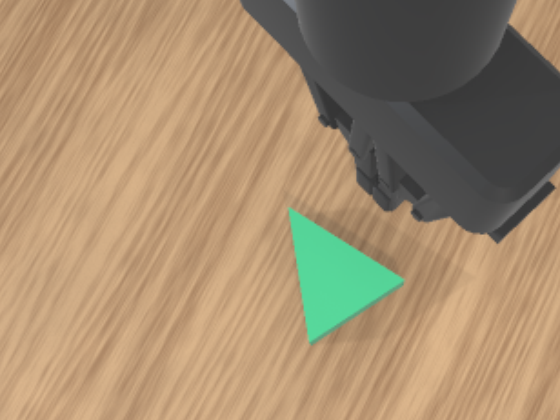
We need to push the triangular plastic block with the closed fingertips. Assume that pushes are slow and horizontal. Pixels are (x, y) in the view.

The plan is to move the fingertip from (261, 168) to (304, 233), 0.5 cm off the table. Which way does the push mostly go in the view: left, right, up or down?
down

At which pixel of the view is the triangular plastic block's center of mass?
(334, 278)

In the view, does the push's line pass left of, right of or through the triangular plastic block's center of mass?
Through it

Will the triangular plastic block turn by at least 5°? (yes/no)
no
